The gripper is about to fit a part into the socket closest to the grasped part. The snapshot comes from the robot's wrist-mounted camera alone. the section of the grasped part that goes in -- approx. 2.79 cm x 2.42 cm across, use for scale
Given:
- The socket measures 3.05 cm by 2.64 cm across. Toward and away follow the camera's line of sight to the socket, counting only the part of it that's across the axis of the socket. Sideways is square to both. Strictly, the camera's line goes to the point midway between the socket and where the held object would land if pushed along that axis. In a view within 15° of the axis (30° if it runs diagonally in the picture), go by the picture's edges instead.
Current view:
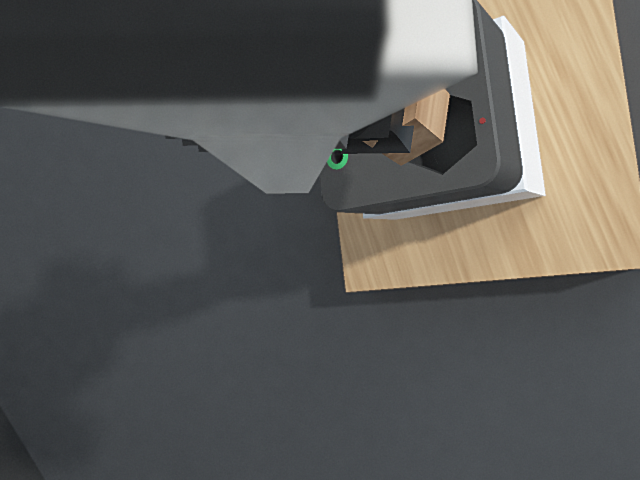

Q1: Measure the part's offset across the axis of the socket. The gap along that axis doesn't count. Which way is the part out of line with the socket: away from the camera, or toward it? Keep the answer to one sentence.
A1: It is out of line toward the camera.
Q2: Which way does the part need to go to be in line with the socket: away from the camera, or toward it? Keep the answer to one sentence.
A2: It needs to go away from the camera.
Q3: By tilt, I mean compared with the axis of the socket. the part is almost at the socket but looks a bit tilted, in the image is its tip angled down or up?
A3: its tip is angled down.
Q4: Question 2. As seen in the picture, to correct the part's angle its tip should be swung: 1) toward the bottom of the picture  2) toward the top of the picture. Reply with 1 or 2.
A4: 2
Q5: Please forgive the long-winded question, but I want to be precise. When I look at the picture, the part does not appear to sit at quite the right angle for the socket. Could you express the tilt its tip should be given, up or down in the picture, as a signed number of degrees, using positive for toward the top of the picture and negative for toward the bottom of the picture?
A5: +8°
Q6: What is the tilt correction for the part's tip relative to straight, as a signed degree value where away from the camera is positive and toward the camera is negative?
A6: +6°
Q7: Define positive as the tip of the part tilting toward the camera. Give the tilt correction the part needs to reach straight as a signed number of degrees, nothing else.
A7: -6
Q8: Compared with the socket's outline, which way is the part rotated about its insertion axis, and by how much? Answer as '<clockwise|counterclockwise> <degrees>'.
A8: clockwise 12
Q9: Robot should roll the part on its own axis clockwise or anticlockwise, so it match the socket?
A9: anticlockwise
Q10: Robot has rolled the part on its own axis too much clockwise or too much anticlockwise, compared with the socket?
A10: clockwise
